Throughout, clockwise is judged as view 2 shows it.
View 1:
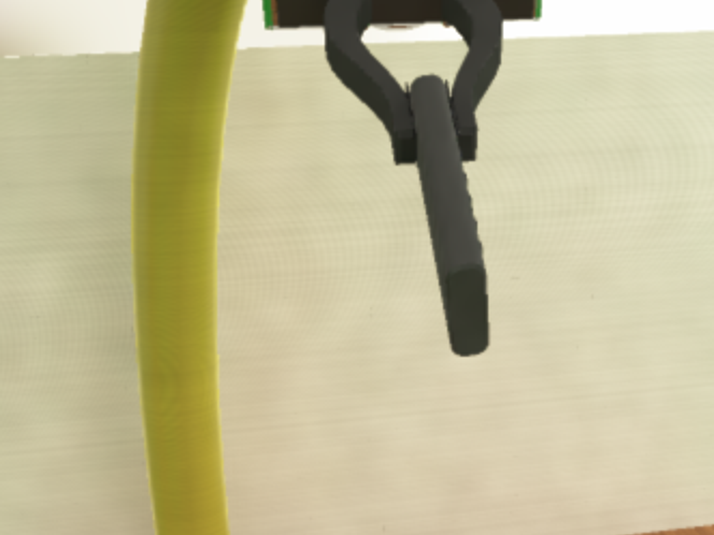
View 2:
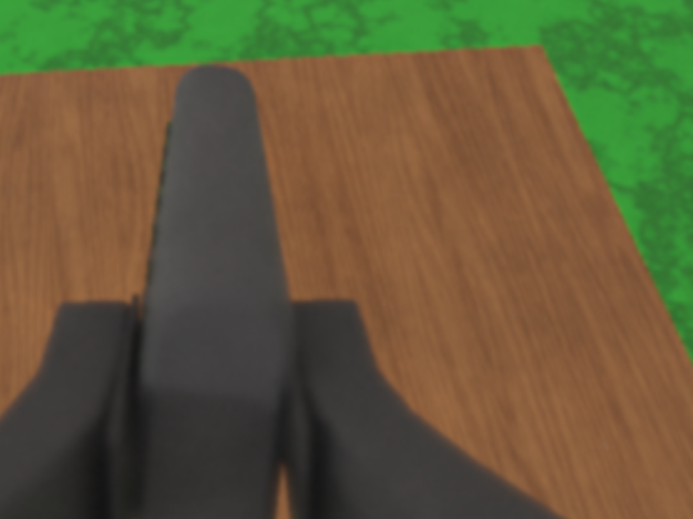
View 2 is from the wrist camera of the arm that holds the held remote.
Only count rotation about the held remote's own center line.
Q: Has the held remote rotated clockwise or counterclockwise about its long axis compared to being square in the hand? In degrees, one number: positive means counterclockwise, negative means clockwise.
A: -5
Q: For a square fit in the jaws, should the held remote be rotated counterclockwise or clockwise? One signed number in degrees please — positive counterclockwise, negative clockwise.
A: +5
